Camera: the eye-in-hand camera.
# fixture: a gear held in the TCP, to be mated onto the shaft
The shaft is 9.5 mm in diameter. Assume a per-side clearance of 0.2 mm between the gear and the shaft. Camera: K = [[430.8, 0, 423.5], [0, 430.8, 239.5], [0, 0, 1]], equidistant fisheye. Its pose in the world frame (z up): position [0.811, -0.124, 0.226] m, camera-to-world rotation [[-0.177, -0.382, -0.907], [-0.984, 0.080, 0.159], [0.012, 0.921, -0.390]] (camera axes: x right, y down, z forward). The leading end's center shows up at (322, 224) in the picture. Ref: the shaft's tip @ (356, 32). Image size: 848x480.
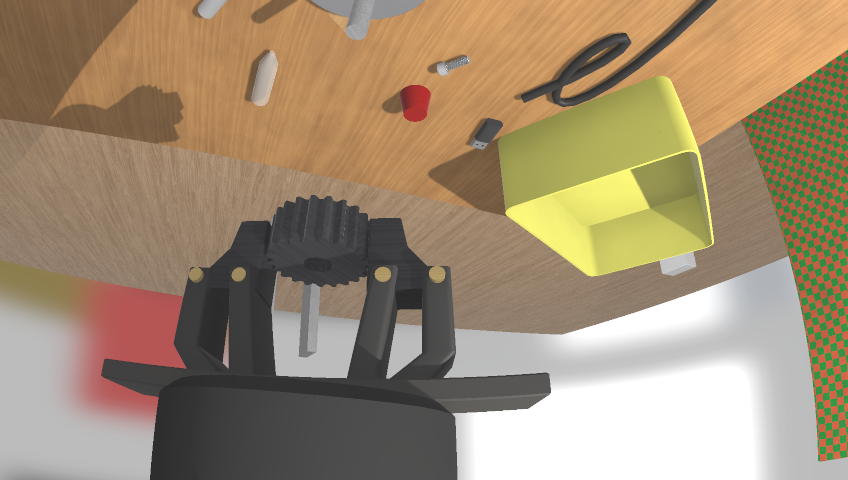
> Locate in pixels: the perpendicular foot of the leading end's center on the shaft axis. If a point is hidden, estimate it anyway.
(315, 224)
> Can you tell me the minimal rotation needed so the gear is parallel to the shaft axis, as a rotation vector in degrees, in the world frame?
[-7, -9, 1]
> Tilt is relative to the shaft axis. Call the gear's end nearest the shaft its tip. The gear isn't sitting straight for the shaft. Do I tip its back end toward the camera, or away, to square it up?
Away
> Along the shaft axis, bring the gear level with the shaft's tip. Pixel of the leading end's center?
(362, 32)
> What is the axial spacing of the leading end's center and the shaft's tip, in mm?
91.2 mm
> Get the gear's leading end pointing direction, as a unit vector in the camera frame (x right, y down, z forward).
[-0.02, -0.86, 0.51]
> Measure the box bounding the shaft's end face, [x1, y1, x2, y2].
[345, 24, 366, 39]
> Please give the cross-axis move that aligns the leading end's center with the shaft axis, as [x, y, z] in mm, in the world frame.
[0.7, 2.6, -0.2]
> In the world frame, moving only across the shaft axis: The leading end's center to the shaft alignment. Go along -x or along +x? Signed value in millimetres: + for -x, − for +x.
-0.7
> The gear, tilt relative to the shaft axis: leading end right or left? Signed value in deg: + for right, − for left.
-2
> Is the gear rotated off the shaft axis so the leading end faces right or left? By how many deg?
left, 2°
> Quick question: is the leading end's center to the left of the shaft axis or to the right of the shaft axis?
right
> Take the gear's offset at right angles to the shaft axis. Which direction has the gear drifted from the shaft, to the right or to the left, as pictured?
It has drifted to the right.
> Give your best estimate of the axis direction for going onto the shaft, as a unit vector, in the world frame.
[0.03, -0.09, -1.00]
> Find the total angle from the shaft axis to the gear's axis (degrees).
12°
